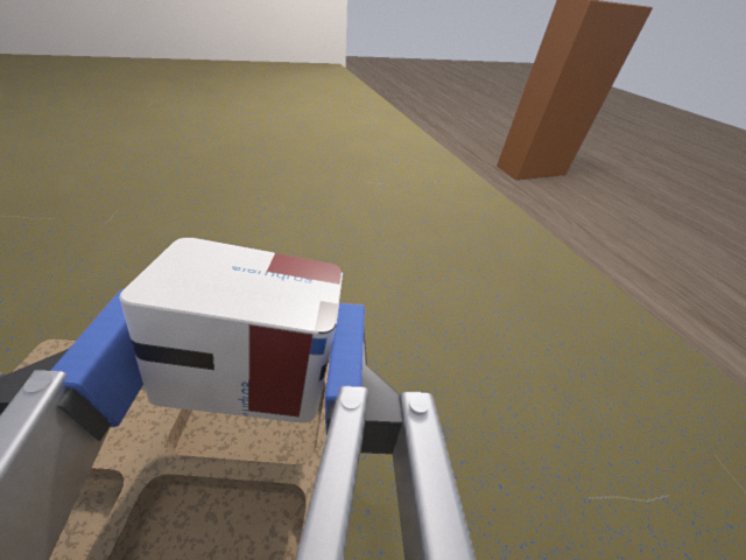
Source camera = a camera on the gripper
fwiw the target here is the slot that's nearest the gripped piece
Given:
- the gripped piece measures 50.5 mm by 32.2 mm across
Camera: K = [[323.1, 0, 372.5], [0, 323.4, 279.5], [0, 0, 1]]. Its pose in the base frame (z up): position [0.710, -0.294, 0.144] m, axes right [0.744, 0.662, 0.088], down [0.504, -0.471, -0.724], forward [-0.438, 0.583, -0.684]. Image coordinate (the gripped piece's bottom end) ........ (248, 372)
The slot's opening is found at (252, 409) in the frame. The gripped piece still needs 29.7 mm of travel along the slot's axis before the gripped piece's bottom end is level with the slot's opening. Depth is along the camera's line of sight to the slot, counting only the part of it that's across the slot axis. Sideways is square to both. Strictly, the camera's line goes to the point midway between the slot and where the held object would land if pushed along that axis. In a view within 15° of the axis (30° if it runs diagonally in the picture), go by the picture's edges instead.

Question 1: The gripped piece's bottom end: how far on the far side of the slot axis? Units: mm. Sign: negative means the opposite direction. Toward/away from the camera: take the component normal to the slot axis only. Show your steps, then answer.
Leading end at (248, 372), slot at (252, 409)
Gap along the axis ≈ 29.7 mm
Pushed straight in, it lands at (261, 411)
Its miss has a component of 4.9 px towards the camera
Scale that way ≈ 2.25 px/mm
Offset = 4.9 / 2.25 = 2.2 mm
Final answer: -2.2
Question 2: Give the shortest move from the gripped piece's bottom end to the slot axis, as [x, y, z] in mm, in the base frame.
[-2.9, -1.9, 0.0]
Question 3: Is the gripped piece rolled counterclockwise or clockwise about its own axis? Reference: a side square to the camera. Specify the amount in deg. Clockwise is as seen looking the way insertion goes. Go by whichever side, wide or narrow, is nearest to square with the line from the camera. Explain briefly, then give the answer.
Across its leading end, its midline runs from (171, 362) to (320, 382)
Square to the camera, that would run from (163, 380) to (320, 366)
So it's rolled about 16° clockwise
Final answer: Clockwise, 16 degrees
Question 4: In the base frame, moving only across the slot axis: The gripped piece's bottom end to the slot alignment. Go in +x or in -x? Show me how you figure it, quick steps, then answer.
Move right ≈ -2.7 mm, along [0.30, 0.96, 0.00]
Move away from the camera ≈ 2.2 mm, along [-0.96, 0.30, 0.00]
x: -2.7 × 0.3 + 2.2 × -0.96 = -2.9 mm
Final answer: -x
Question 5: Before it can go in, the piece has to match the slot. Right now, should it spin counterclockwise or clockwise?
clockwise
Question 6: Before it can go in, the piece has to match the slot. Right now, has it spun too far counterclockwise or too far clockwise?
counterclockwise
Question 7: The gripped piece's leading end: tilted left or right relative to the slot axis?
Left
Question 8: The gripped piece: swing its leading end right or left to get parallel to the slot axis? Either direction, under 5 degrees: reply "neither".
Right
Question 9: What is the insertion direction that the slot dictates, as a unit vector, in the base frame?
[0.00, 0.00, -1.00]
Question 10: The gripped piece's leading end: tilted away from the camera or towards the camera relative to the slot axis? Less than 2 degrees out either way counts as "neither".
Towards
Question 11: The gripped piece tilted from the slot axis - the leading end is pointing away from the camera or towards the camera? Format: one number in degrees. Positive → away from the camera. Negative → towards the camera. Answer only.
-3
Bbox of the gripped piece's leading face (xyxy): [144, 329, 325, 423]
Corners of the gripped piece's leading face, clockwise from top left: (192, 329), (325, 349), (314, 423), (144, 403)
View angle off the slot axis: 28 degrees
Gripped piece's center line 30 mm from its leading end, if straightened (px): (229, 315)
